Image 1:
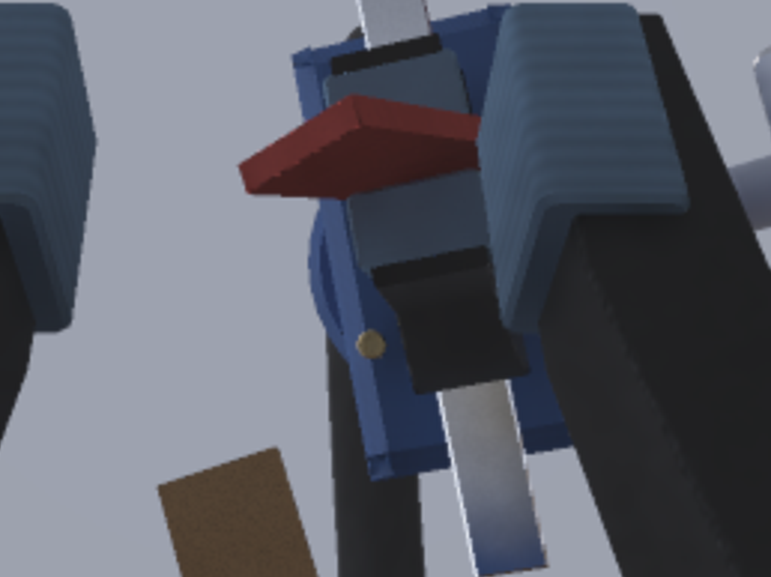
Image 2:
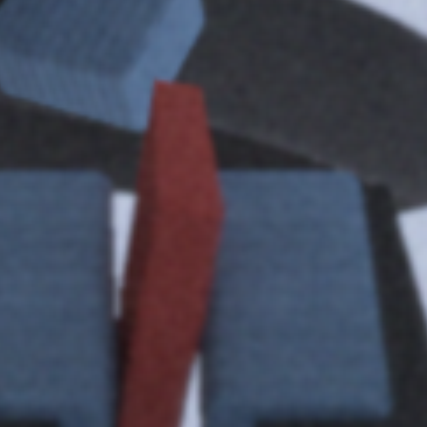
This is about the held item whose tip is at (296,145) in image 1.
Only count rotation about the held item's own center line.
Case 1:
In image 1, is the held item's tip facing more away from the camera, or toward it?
Toward

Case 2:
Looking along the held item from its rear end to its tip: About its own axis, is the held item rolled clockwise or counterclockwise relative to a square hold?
Clockwise

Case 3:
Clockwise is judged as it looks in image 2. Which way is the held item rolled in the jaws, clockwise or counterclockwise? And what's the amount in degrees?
Clockwise, 10°

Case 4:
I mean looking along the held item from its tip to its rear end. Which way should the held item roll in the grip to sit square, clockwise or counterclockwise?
Clockwise

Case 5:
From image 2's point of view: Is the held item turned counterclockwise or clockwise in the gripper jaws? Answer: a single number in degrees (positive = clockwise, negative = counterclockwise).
+10
